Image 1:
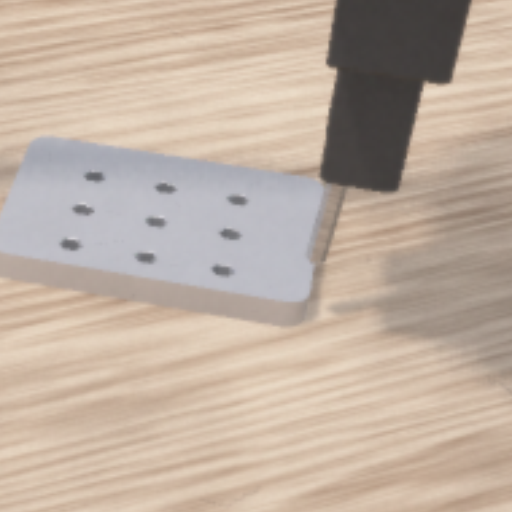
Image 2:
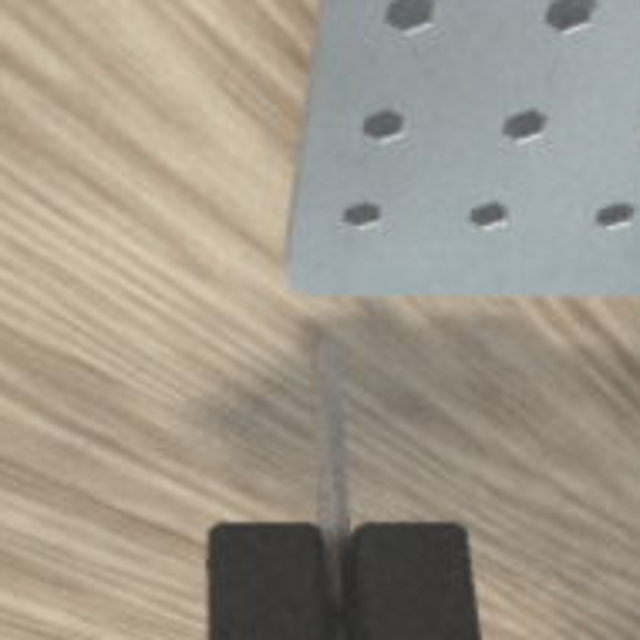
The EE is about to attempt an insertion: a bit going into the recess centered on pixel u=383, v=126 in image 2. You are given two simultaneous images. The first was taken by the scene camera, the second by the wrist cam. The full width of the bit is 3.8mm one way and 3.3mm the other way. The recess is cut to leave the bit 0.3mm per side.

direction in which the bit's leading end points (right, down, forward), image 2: [0.00, -0.90, 0.43]
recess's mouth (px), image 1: [146, 256]
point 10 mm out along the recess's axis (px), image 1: [153, 211]

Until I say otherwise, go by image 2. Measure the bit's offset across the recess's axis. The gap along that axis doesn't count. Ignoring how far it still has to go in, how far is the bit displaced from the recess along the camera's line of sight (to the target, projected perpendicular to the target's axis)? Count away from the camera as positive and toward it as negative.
+30 mm

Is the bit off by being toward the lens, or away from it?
Away from the lens, 30 mm.
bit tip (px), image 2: [323, 347]
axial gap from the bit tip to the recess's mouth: 7 mm
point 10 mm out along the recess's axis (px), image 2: [393, 208]

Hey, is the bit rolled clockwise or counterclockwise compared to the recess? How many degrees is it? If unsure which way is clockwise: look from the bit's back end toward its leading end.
Hard to tell from this view: somewhere between 9.0 degrees clockwise and 22.0 degrees counterclockwise. I'd look again from closer, or from another side.
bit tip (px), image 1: [315, 259]

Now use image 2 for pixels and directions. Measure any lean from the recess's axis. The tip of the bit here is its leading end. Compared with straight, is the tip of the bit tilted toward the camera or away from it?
The tip is tilted 3.6° toward the camera.

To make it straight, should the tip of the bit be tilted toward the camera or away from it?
The tip should be tilted 3.6° away from the camera.
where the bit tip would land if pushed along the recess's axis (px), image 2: [319, 295]
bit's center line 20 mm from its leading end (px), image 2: [332, 507]
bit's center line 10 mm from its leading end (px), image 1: [328, 212]

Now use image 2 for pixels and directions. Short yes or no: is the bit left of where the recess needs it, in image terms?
Yes

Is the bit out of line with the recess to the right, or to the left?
left
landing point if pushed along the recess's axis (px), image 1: [307, 292]
